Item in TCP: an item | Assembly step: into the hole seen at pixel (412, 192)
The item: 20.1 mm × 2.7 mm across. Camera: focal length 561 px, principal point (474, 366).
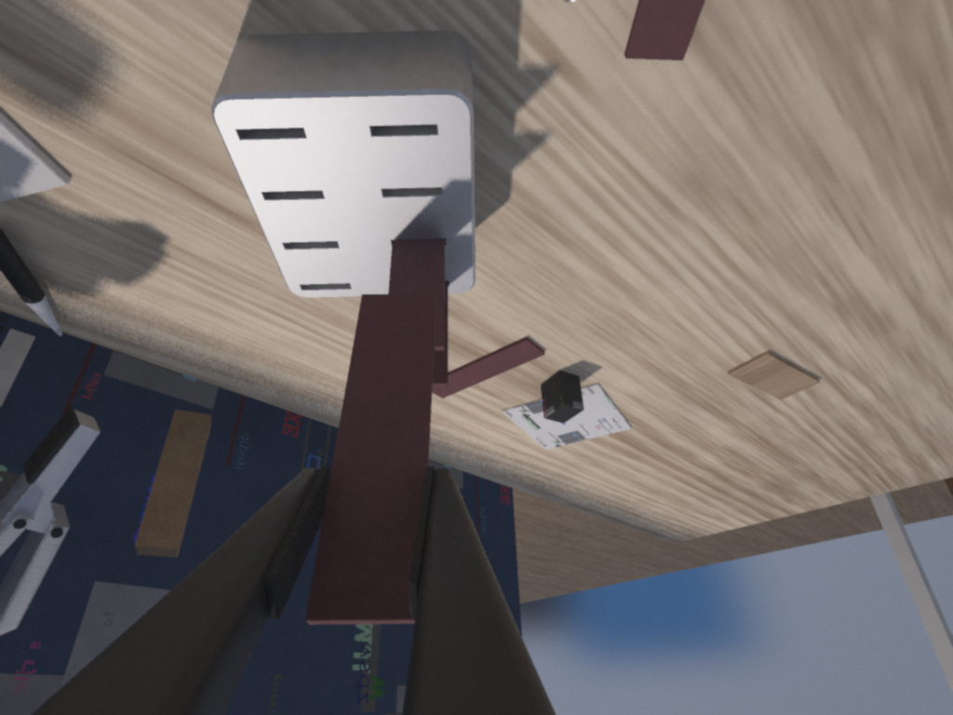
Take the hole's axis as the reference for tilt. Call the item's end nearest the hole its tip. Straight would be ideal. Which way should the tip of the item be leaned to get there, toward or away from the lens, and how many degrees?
Toward the lens, 6°
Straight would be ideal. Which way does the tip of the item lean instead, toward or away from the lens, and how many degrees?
Away from the lens, 6°
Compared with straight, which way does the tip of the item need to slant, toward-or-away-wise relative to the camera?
Toward the camera
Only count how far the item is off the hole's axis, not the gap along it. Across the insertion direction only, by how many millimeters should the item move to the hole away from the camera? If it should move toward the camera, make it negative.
+14 mm
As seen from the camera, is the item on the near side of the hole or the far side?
near
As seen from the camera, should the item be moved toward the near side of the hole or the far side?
far
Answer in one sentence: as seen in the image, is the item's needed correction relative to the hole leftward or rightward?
Its needed correction is rightward.
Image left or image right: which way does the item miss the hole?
Image left
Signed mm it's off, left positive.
2 mm
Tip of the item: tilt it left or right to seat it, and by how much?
Left by 2°
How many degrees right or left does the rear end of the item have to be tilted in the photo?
2° right.
